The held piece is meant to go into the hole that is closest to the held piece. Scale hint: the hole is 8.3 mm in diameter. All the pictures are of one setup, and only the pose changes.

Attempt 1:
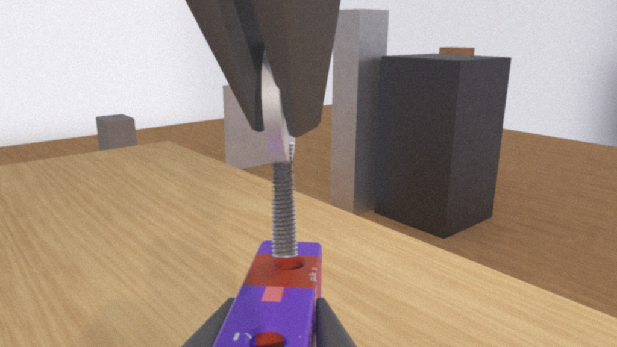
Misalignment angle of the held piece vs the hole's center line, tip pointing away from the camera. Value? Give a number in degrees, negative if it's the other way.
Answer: -14
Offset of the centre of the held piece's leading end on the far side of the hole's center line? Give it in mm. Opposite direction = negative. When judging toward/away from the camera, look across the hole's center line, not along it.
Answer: 1
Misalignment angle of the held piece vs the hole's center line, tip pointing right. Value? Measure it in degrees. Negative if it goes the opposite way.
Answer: 1

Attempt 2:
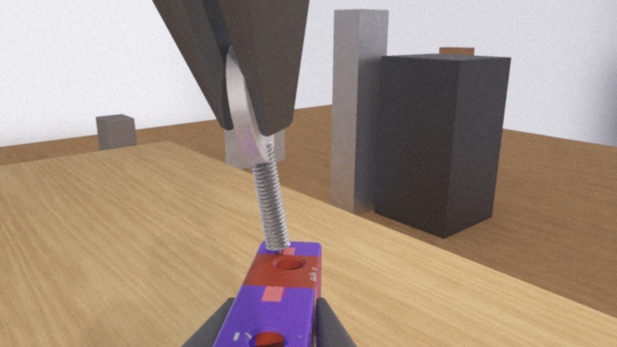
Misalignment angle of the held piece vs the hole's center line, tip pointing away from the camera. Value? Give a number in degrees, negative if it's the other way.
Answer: -2
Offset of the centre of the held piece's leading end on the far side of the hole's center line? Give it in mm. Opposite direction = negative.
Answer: 11
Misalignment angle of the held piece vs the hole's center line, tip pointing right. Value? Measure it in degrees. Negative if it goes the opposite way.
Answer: 9

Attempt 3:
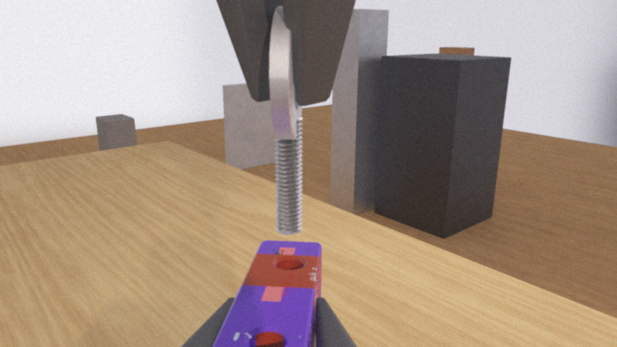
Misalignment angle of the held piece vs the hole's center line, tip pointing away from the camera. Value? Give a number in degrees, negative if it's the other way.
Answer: 0
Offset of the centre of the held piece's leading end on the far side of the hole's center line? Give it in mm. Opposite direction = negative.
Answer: 2
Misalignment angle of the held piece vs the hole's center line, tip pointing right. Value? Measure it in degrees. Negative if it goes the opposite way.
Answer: 0

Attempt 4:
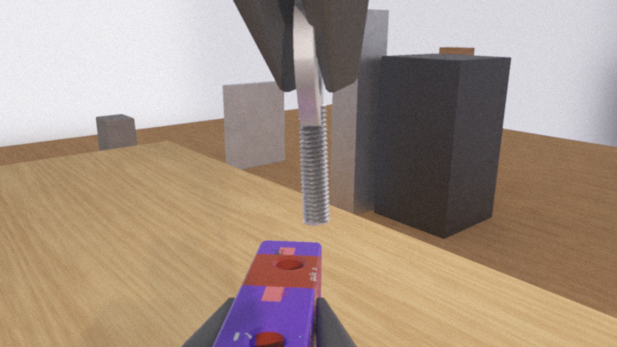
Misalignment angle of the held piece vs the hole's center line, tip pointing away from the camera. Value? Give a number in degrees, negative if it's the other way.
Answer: -2
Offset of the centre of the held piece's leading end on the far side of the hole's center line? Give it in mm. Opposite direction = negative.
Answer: -2
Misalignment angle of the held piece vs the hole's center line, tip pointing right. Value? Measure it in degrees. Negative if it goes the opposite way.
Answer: 2

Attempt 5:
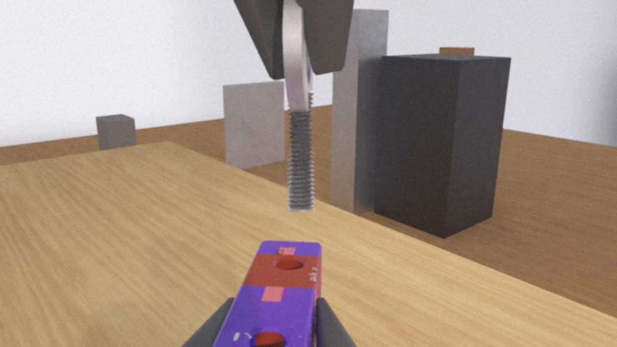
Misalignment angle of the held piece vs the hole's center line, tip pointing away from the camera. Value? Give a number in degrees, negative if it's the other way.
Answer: -10
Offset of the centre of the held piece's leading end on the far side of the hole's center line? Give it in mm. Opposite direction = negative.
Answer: -1
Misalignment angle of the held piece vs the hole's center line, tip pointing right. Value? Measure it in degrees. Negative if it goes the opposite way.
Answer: 0

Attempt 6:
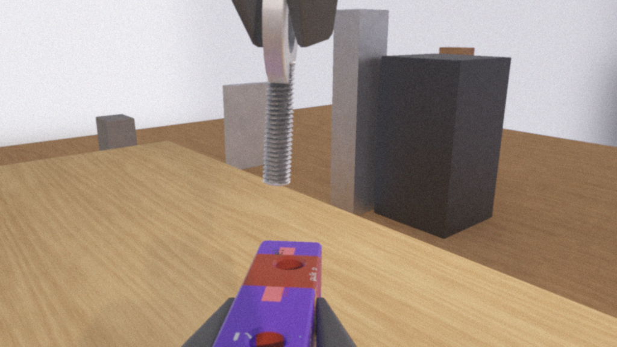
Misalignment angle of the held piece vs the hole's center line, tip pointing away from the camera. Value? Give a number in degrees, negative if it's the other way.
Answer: 1
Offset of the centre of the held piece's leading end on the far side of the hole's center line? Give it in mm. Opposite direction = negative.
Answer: -1
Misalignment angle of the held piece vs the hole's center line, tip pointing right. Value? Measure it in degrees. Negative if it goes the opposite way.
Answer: -3

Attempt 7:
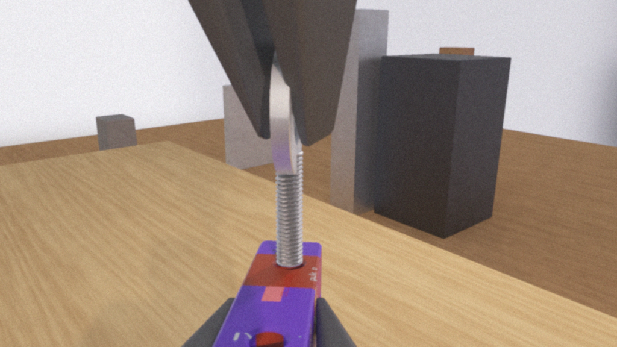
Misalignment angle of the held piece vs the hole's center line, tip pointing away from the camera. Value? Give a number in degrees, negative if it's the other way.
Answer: 0
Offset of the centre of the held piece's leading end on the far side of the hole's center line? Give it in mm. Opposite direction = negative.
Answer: 0
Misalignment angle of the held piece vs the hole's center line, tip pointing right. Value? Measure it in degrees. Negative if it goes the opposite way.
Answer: 0

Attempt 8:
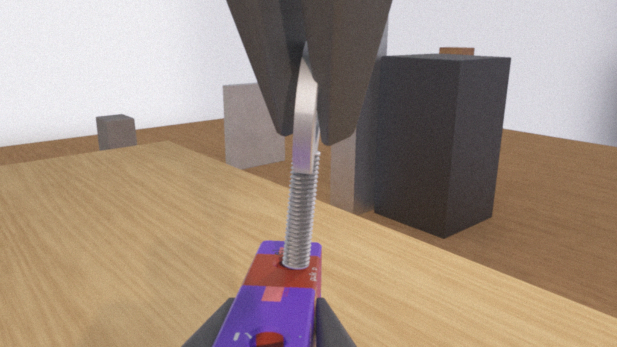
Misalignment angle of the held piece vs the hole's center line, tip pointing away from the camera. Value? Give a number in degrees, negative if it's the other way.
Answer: -2
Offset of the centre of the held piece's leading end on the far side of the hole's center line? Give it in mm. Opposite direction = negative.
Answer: -3
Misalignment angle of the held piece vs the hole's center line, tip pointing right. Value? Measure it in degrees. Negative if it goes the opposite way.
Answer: -5
